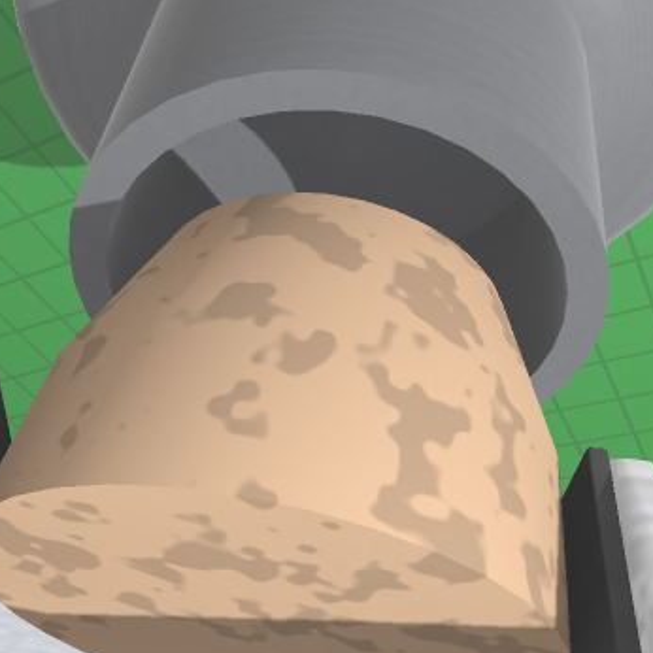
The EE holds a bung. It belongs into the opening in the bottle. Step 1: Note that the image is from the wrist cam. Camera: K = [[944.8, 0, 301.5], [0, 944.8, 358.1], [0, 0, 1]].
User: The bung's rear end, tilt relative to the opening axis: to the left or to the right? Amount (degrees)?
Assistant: 2.7° left
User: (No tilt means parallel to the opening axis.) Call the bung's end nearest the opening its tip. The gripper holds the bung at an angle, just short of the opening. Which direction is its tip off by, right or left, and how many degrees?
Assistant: Right, 2.7 degrees
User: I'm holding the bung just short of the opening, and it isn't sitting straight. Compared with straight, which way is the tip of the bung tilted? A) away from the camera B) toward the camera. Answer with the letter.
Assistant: B
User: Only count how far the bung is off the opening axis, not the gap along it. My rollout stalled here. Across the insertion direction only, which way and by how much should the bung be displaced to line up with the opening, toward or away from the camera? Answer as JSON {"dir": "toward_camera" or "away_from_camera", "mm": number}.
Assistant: {"dir": "away_from_camera", "mm": 1}
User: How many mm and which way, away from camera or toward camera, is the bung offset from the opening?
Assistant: 1 mm toward the camera.
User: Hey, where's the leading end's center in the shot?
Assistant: (327, 318)
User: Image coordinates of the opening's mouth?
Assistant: (331, 303)
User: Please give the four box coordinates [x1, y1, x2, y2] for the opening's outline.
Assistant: [106, 110, 565, 436]
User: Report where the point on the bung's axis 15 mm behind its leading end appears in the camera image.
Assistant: (285, 510)
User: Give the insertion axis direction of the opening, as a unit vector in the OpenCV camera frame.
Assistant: [0.13, -0.76, 0.64]
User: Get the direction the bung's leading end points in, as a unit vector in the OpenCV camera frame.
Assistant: [0.19, -0.81, 0.56]
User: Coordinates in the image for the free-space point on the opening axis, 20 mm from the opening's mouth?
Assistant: (293, 545)
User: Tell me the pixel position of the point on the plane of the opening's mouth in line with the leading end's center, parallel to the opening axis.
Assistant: (331, 292)
